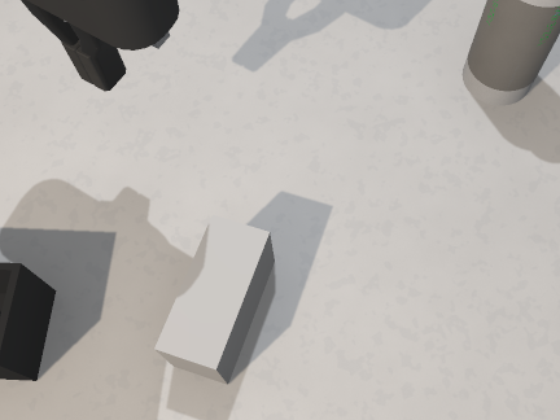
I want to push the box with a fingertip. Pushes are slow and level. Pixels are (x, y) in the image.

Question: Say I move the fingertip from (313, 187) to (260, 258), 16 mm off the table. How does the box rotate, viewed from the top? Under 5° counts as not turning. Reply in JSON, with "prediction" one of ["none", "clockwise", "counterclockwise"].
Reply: {"prediction": "none"}
